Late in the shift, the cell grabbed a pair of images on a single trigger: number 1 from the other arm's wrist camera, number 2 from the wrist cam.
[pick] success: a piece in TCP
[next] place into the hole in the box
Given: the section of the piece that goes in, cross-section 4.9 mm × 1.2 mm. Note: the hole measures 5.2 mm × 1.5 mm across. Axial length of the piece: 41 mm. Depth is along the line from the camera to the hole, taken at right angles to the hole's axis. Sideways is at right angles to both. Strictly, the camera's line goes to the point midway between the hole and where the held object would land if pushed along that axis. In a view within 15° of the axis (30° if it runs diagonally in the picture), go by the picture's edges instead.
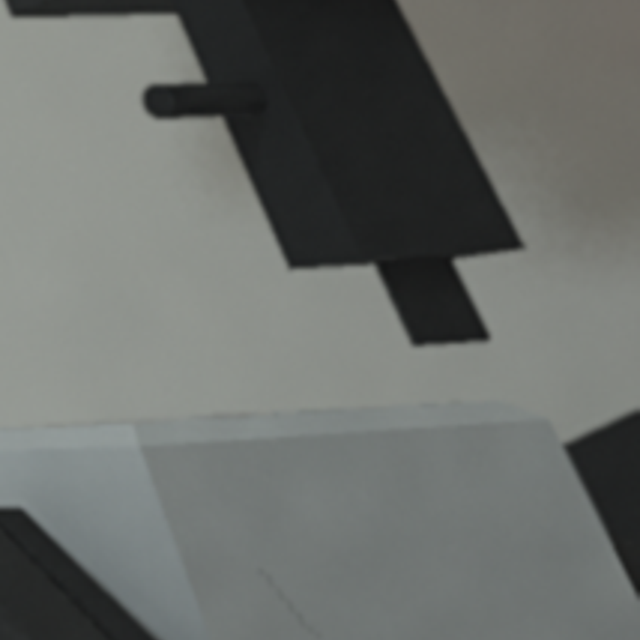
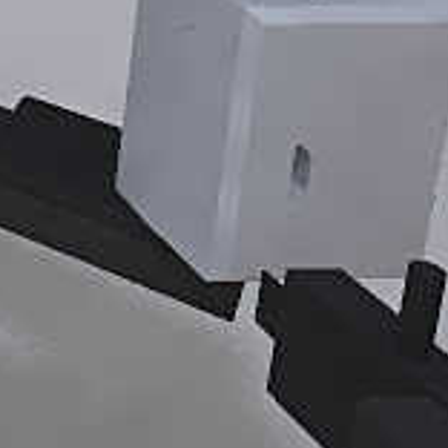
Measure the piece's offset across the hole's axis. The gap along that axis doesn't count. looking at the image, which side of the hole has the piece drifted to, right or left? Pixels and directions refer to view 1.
right
